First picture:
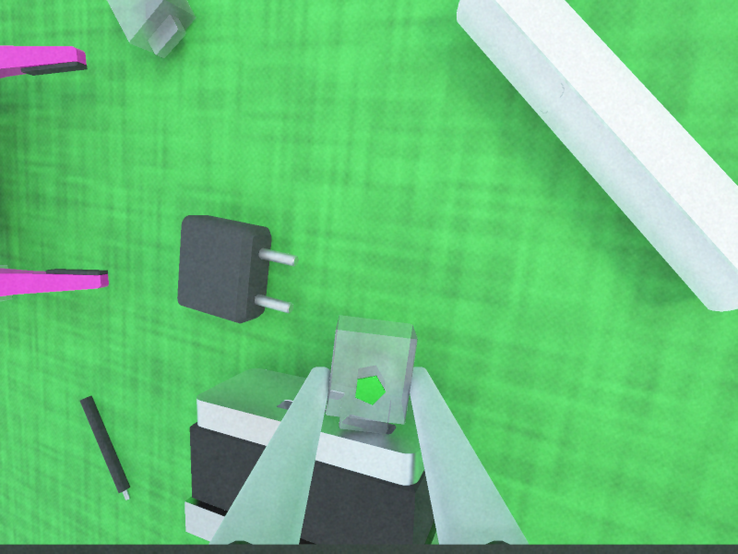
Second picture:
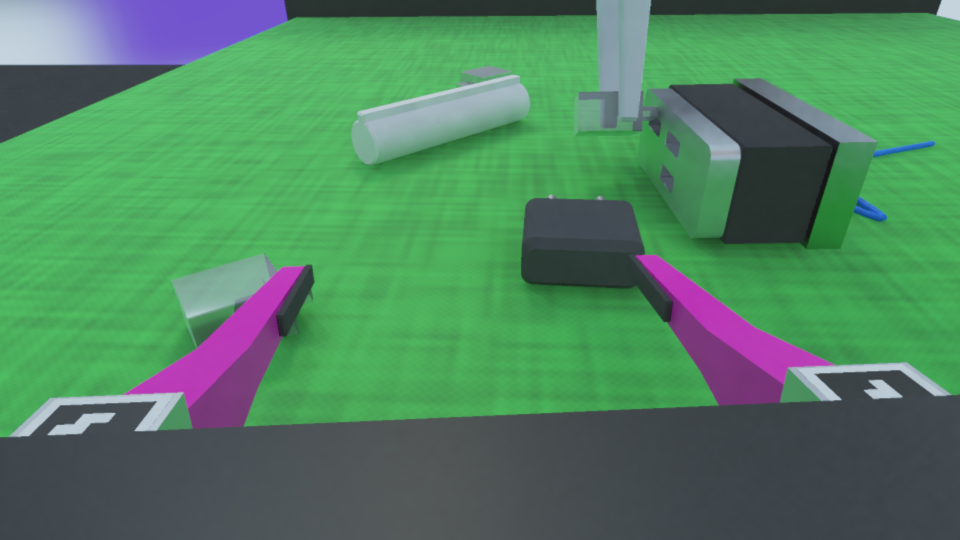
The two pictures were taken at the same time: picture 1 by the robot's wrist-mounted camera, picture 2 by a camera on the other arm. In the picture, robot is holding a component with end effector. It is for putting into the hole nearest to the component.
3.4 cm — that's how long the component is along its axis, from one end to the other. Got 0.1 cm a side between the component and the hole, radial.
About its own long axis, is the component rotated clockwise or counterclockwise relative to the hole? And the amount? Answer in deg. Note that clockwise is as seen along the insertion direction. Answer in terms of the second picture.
counterclockwise, 23°
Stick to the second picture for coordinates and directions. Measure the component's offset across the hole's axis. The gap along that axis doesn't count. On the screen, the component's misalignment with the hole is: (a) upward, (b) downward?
(a) upward
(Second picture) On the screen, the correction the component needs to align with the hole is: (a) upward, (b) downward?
(b) downward
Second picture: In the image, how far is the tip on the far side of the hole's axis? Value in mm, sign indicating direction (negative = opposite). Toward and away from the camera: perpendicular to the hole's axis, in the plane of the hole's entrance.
-1.5
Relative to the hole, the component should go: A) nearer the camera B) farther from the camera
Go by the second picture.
B
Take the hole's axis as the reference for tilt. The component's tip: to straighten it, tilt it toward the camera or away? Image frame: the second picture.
Away, by 5°.
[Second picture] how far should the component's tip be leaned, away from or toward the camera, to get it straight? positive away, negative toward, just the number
+5°
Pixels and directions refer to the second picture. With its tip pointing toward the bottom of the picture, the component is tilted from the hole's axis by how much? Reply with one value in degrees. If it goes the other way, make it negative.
0
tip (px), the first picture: (362, 428)
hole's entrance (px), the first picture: (368, 424)
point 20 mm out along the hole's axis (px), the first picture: (370, 366)
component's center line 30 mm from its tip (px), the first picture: (374, 338)
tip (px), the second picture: (654, 113)
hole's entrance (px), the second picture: (654, 124)
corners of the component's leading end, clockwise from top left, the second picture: (651, 111), (658, 106), (657, 116), (650, 120)
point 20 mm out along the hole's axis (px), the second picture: (609, 125)
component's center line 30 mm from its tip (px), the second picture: (585, 115)
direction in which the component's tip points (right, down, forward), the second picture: [1.00, 0.00, -0.09]
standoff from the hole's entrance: 0.8 mm
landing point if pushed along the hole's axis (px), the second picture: (656, 113)
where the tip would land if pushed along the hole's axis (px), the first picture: (362, 430)
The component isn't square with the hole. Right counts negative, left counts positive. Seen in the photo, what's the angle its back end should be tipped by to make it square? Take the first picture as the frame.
5°
